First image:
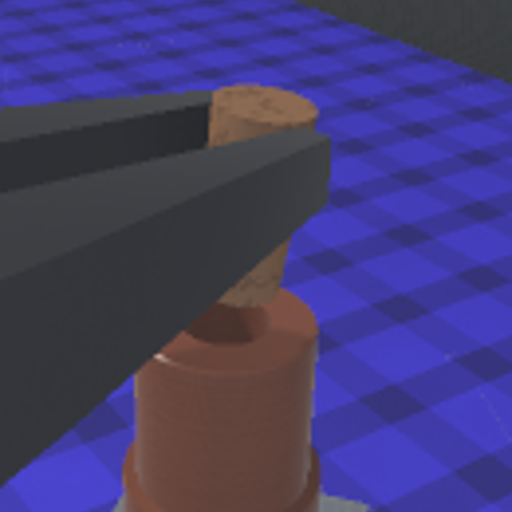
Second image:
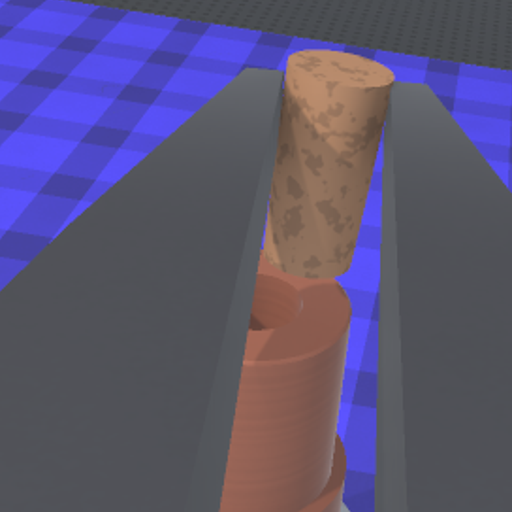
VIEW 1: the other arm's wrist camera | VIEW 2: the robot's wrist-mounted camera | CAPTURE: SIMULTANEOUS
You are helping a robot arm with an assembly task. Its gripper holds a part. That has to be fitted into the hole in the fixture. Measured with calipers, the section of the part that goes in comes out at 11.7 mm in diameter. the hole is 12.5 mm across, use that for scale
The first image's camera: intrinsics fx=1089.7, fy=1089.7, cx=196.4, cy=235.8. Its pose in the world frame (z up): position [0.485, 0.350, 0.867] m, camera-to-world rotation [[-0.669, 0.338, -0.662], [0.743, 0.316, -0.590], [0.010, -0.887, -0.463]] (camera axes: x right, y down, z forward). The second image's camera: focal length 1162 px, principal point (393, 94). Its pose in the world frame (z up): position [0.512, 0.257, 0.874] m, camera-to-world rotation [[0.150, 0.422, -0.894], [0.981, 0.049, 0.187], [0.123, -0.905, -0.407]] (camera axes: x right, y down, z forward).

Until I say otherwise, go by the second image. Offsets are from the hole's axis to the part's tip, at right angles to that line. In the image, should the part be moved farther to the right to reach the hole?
No
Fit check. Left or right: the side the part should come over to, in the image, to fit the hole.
Left
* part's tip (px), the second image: (307, 256)
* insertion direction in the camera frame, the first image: [-0.01, 0.89, 0.46]
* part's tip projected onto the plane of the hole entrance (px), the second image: (300, 323)
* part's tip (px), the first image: (236, 284)
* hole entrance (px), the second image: (254, 300)
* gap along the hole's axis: 9.8 mm
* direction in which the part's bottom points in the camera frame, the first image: [-0.12, 0.89, 0.45]
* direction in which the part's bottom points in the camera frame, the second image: [-0.18, 0.93, 0.32]
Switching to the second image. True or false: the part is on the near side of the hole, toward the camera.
True
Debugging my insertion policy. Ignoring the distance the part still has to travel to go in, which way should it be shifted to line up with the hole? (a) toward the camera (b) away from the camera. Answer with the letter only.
b
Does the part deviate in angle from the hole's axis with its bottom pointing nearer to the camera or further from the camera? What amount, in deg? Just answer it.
nearer, 5 degrees
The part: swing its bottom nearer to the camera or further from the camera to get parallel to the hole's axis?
further
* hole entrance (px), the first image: (225, 320)
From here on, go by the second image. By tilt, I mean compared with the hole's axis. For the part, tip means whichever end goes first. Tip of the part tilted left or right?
Left
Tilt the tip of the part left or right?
Right
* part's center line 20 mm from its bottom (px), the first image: (259, 137)
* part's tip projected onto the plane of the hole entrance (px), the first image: (234, 349)
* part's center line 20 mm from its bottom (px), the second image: (335, 102)
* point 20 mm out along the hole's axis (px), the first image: (229, 187)
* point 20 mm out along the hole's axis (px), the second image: (266, 161)
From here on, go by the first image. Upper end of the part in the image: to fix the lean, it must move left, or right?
left
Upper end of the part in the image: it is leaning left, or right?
right
